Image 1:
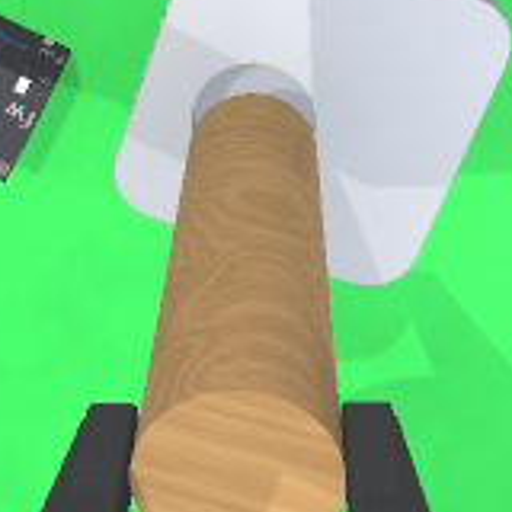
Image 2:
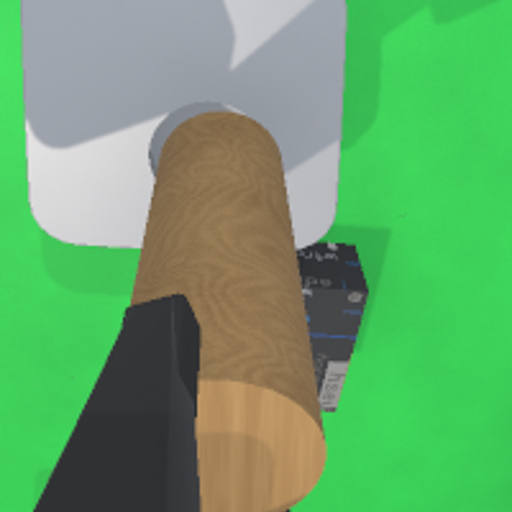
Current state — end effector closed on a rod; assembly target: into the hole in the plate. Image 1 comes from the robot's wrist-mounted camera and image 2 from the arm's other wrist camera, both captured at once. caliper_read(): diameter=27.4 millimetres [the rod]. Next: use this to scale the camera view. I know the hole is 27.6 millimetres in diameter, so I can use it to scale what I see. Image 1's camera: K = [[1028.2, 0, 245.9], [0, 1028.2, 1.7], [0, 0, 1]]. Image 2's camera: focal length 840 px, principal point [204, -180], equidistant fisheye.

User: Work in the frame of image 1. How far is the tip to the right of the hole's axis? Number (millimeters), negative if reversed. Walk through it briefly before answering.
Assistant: Tip at [252, 152], hole at [253, 121]
Gap along the axis ≈ 9.1 mm
Pushed straight in, it lands at [253, 134]
Its miss has a component of 1.0 px right
Scale that way ≈ 4.51 px/mm
Offset = 1.0 / 4.51 = 0.2 mm
Answer: +0.2
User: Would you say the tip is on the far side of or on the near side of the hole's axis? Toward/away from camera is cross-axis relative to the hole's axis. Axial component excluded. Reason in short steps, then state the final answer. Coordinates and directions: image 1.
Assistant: Image 1: tip at [252, 152], hole at [253, 121]
Image 2: tip at [220, 167], hole at [207, 156]
Let g be the gap along the axis, d the offset away from image 1's camera, and s the offset to the right in image 1
s ≈ 0.2 mm
In image 1 it looks 6.6 mm out along the axis: 0.41 g + 0.91 d = 6.6
In image 2 it looks 2.4 mm out along the axis: 0.39 g - 0.31 d - 0.87 s = 2.4
Solving: g = 9.1 mm, d = 3.2 mm
Answer: Far side
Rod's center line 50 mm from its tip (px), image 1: [246, 283]
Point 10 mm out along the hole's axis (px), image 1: [252, 140]
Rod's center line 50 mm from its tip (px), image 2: [217, 283]
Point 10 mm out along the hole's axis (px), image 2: [206, 173]
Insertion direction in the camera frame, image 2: [0.03, 0.00, 1.00]
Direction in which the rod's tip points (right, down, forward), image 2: [0.03, 0.00, 1.00]
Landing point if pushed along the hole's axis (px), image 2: [220, 151]
